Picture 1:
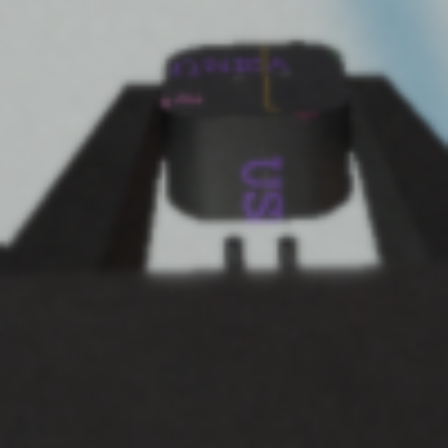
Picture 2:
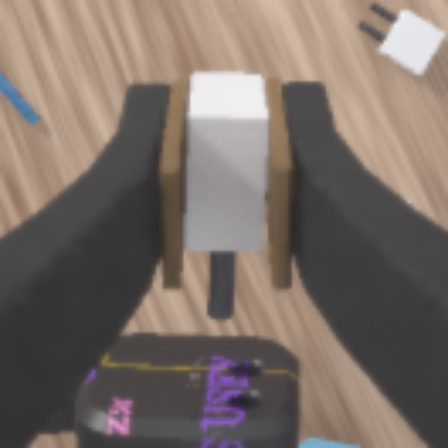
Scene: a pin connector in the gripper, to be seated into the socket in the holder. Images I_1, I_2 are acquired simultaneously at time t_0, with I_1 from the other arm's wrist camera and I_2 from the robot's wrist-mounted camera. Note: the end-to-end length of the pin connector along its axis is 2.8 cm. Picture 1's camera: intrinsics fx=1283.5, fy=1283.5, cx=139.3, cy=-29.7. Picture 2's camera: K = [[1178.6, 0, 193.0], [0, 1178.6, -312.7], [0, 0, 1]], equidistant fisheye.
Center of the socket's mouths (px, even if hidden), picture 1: (245, 160)
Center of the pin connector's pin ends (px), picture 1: (260, 240)
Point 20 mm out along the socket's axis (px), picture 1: (251, 279)
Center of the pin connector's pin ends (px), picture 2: (220, 300)
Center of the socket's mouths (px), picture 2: (245, 383)
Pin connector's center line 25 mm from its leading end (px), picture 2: (227, 118)
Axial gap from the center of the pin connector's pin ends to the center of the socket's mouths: 12 mm
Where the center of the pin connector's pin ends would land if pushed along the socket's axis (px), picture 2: (220, 376)
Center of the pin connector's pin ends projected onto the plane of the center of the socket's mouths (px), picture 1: (257, 169)

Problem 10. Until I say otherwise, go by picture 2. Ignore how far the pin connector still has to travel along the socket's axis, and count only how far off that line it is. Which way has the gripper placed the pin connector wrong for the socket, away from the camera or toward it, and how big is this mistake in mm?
Away from the camera, 2 mm.

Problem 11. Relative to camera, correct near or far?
Near

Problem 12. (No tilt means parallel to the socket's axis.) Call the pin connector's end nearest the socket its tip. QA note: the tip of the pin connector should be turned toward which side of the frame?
Right

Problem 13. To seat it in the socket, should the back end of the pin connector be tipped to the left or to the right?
left

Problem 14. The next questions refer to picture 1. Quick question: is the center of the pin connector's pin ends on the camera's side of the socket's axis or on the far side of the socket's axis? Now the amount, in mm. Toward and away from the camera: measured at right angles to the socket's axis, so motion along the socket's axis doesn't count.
Camera's side, 3 mm

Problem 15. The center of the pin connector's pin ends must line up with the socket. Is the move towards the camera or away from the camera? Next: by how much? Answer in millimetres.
Away, 3 mm
